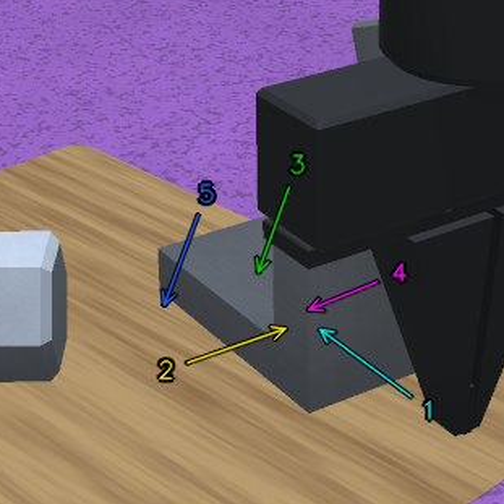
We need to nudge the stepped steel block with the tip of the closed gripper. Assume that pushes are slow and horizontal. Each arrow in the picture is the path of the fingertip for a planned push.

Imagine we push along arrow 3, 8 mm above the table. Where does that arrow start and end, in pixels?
From [289, 186] to [258, 271]

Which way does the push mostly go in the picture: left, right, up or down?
down

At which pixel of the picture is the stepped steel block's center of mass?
[306, 298]

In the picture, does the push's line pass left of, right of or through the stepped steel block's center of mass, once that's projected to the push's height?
Left of it

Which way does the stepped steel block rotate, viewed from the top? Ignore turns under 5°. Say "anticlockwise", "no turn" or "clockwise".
anticlockwise
